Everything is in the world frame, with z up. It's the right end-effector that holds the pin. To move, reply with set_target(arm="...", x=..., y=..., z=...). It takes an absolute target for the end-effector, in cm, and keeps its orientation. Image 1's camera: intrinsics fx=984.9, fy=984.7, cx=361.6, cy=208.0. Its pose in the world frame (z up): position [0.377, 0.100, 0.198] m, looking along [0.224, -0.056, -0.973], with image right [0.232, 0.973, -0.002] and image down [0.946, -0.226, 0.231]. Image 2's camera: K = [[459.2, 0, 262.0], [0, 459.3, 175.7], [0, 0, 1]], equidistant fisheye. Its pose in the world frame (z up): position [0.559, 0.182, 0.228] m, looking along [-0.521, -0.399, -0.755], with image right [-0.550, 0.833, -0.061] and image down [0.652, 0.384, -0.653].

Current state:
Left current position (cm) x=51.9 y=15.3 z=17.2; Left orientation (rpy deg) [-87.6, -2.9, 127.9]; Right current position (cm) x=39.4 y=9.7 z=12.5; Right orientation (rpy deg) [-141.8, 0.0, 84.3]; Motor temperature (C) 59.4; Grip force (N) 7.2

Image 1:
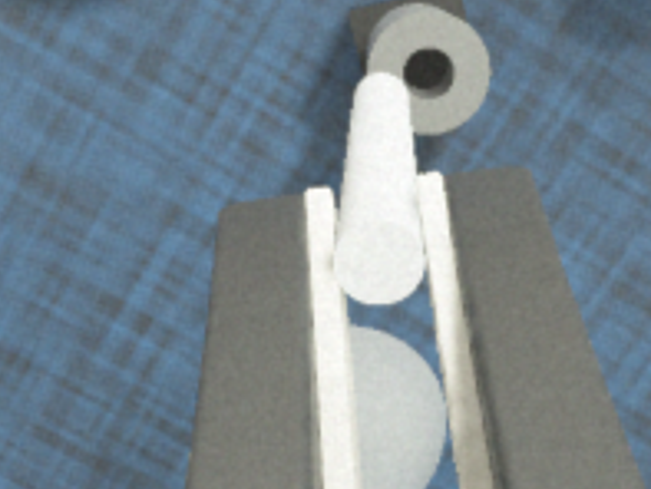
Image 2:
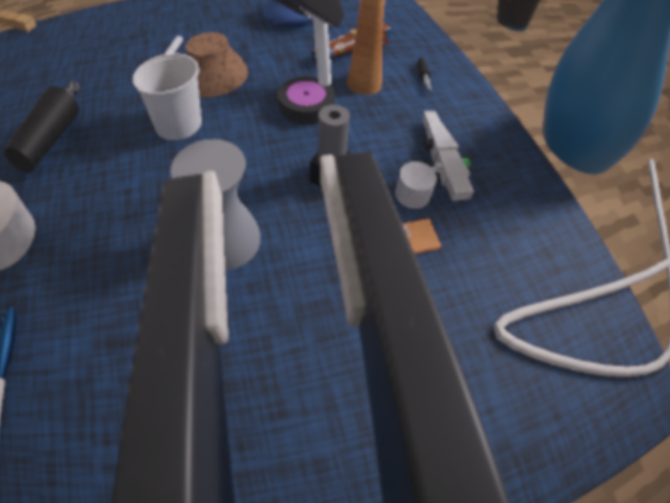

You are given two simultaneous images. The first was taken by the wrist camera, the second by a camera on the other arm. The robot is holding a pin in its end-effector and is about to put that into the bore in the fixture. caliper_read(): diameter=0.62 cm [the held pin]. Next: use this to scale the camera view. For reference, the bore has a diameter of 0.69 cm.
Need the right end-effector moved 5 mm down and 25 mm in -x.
set_target(arm="right", x=36.9, y=9.7, z=12.0)
